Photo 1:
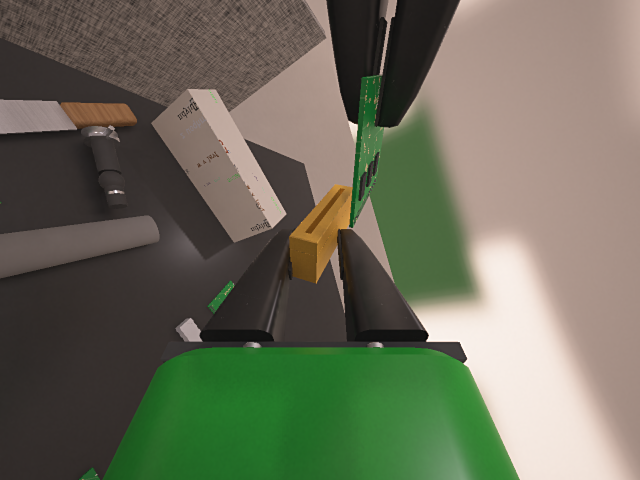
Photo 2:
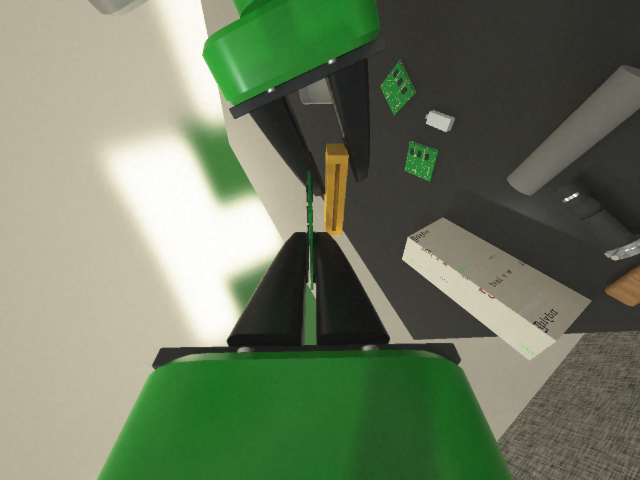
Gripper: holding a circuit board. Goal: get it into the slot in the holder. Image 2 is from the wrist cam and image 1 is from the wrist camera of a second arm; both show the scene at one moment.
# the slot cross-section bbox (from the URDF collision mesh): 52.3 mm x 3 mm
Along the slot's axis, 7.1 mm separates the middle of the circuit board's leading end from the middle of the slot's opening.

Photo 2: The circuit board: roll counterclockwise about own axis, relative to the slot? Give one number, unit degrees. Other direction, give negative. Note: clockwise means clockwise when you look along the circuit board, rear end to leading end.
0
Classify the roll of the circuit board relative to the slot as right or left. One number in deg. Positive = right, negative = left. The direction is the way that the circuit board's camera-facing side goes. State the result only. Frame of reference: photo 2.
0
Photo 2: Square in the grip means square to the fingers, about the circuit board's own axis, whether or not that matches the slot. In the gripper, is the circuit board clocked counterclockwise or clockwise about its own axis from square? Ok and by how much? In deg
0°
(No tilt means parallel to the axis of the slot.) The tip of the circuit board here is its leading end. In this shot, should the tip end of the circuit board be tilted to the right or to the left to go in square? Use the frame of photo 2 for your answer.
It should be tilted to the right.
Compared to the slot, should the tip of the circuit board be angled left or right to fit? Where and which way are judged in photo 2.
Right.
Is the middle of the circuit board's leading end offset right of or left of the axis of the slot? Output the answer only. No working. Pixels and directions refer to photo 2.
left
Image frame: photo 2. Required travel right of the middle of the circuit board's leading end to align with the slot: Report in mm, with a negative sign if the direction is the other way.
18
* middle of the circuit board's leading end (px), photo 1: (364, 200)
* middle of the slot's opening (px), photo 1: (328, 207)
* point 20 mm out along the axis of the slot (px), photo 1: (330, 169)
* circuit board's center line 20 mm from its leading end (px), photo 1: (370, 159)
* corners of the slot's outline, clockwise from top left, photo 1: (340, 188), (344, 189), (310, 233), (304, 232)
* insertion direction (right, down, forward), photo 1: [-0.03, 0.81, 0.58]
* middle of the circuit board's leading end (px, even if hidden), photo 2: (309, 207)
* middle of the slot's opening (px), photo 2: (335, 200)
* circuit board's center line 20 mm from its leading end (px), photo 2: (310, 224)
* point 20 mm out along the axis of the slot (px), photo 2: (338, 216)
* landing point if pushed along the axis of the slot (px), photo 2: (309, 202)
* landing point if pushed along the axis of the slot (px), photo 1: (362, 213)
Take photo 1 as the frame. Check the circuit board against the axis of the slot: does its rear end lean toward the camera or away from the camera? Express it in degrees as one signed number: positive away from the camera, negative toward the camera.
-1
